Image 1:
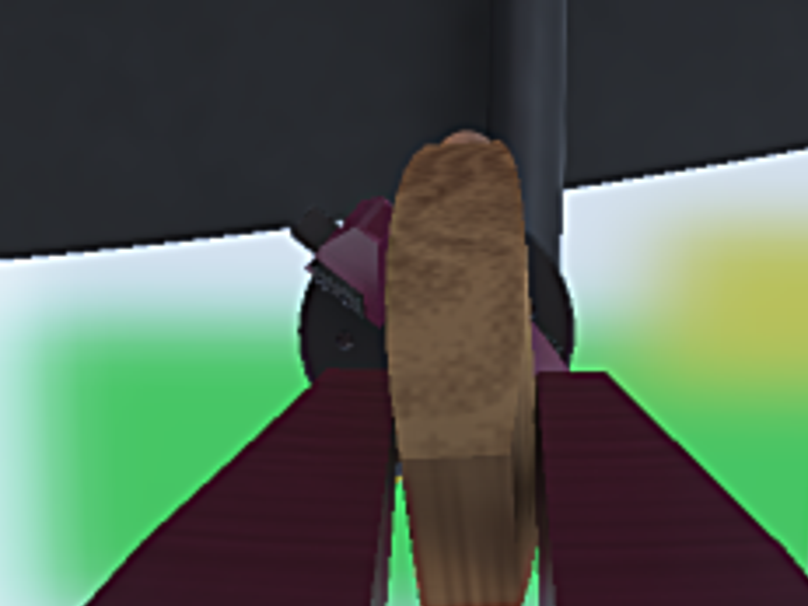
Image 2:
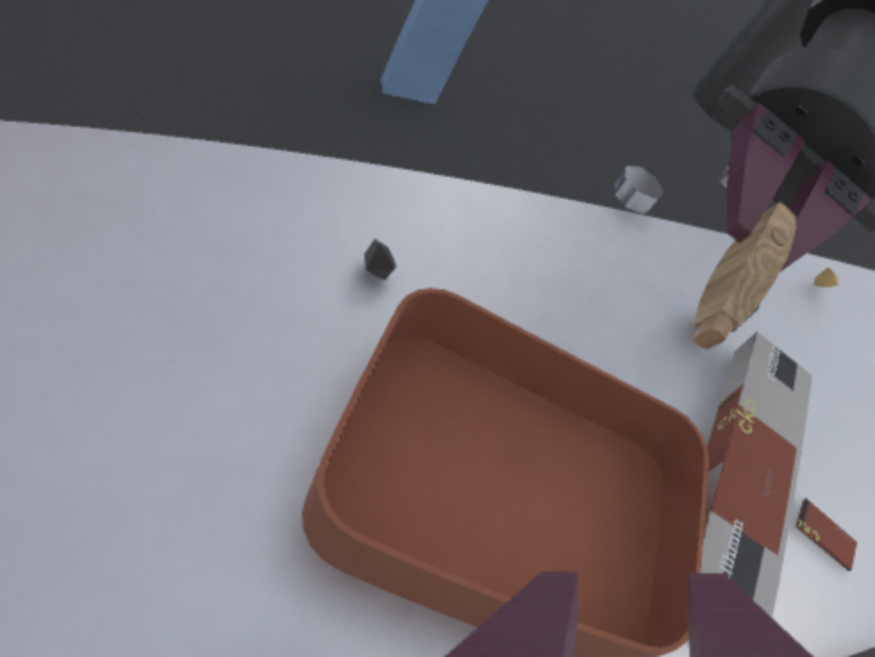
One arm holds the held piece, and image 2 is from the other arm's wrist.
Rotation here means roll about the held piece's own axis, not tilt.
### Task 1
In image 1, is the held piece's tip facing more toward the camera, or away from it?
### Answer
Away

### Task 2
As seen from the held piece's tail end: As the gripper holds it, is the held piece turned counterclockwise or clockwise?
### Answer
Counterclockwise
